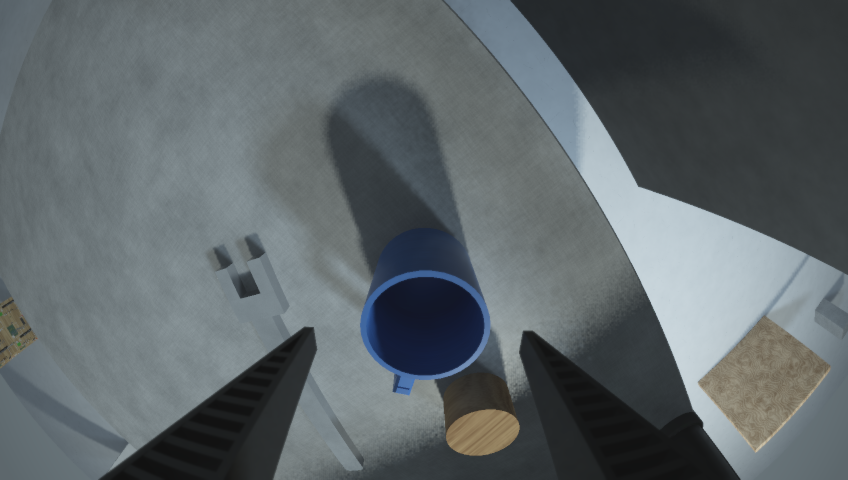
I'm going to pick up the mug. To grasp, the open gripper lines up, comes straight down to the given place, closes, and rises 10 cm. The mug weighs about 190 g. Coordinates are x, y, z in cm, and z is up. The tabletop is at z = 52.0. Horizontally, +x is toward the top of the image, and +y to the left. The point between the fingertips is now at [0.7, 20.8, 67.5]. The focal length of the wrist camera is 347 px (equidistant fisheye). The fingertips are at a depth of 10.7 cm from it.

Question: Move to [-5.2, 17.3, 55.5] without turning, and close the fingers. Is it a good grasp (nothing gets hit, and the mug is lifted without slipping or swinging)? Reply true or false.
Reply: true

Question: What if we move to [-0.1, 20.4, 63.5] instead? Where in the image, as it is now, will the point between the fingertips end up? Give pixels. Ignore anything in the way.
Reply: [429, 304]

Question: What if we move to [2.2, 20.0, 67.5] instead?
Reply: [445, 301]

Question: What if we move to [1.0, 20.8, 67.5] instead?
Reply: [418, 334]

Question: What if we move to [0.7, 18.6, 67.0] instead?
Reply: [486, 332]
